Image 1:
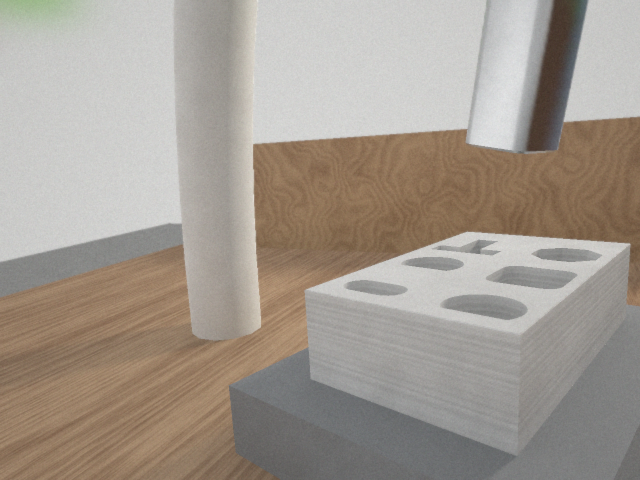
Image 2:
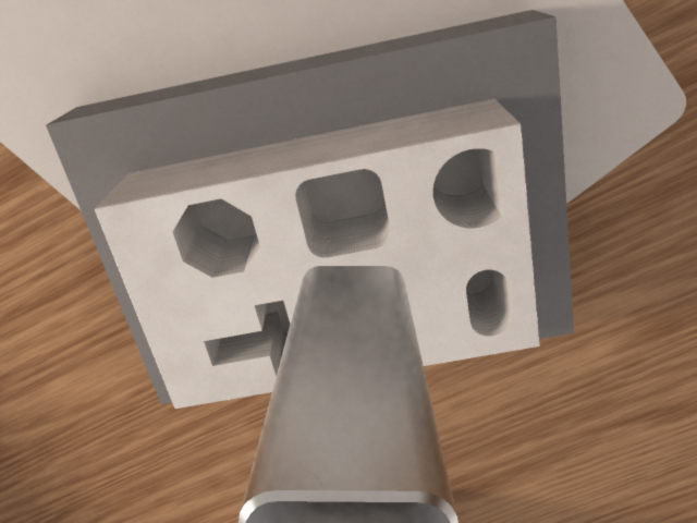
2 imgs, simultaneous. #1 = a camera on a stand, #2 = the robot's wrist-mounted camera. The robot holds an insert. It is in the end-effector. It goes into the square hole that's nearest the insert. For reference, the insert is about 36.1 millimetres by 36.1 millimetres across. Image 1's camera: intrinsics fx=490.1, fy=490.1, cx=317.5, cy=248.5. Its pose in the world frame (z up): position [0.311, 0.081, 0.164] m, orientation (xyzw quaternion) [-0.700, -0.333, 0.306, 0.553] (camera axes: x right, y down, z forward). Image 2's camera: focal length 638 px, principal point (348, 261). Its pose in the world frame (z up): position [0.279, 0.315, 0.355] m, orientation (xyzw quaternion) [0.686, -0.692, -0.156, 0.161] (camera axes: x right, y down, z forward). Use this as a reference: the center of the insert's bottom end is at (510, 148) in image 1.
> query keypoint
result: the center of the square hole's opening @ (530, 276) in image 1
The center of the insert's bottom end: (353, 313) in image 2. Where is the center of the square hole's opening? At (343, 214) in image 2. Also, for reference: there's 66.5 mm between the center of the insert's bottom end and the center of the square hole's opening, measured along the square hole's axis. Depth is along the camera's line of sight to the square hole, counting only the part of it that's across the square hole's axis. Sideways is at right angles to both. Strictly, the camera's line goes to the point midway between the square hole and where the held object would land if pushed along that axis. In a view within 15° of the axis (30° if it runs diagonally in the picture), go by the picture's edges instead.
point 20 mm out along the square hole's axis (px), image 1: (531, 239)
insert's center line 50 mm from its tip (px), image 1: (529, 42)
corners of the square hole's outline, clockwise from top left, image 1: (480, 280), (509, 264), (581, 272), (557, 290)
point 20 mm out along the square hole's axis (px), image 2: (343, 232)
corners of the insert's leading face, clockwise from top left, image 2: (305, 267), (401, 268), (399, 356), (306, 356)
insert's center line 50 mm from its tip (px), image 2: (351, 377)
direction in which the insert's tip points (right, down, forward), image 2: [0.01, -0.28, 0.96]
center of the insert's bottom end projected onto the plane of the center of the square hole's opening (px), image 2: (350, 237)
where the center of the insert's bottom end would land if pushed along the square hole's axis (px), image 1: (508, 274)
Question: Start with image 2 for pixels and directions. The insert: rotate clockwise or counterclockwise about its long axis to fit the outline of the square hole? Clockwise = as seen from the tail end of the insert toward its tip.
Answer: counterclockwise
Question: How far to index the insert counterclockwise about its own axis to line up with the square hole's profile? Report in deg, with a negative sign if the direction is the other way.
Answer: +11
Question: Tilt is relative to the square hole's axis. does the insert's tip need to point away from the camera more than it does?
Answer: no
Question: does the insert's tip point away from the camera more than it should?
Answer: yes
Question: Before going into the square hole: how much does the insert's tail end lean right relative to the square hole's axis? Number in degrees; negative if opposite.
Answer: -1
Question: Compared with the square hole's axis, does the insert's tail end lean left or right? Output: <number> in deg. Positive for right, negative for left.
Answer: -1
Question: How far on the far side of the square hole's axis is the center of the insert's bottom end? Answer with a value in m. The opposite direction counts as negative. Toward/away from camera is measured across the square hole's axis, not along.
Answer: +0.011
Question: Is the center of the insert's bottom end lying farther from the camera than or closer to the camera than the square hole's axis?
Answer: farther
